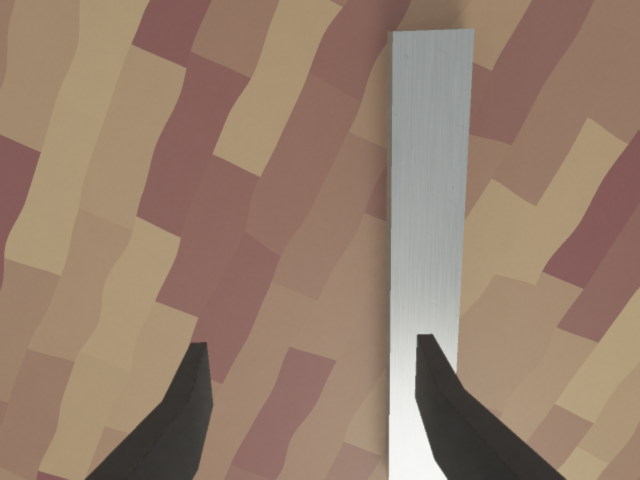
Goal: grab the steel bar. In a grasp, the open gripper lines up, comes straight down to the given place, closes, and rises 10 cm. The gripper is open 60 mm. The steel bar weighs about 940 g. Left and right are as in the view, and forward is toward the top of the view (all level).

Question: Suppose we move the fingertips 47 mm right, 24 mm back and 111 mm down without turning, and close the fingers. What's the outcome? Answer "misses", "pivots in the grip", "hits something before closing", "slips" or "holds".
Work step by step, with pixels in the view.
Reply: Open fingertips: (344, 287) and (467, 283)
Their height above the table: 6 mm
Way in: clear.
The fingers overlap it by 10 mm from their tips.
Width at the pads: 32 mm
Once gripped, the pads press on it head-on.
Weight: about 940 g
Center of mass: (422, 286), 0 mm horizontally from the middle of where it's gripped
The pads can hold that.
Answer: holds

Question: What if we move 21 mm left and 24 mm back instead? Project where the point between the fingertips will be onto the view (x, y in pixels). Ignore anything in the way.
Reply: (244, 440)

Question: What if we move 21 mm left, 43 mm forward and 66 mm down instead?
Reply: (254, 173)
